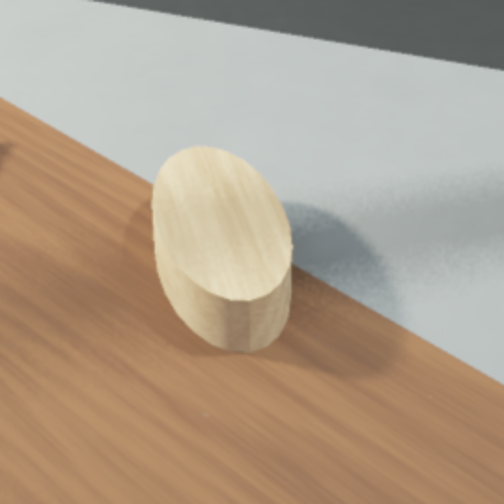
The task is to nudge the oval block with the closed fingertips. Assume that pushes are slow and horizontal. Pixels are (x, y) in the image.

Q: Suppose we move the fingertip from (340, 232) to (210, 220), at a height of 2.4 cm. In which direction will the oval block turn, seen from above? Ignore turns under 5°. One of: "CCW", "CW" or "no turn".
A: no turn
